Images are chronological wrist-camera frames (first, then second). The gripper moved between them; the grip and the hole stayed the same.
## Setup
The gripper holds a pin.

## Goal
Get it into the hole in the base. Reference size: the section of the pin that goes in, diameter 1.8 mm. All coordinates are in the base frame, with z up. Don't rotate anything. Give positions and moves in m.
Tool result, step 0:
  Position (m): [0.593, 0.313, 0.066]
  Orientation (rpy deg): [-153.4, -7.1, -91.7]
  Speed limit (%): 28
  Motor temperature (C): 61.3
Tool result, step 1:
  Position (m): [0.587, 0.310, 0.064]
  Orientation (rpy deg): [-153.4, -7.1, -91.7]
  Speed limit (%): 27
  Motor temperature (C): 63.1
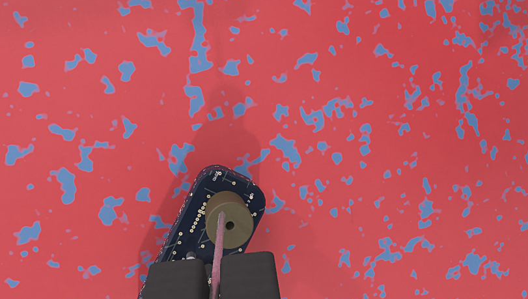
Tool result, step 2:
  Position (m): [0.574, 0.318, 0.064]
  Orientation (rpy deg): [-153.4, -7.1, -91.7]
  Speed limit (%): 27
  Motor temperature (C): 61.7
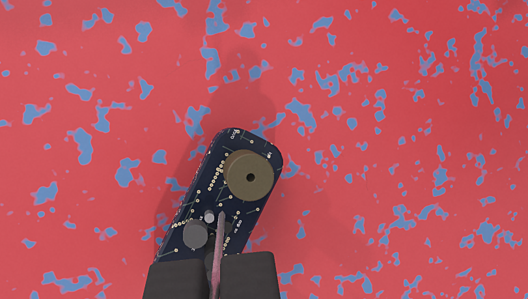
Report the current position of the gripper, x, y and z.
[0.574, 0.318, 0.064]
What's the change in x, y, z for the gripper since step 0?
[-0.019, 0.005, -0.002]
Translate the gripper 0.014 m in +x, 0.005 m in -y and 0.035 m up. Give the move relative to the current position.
[0.014, -0.005, 0.035]
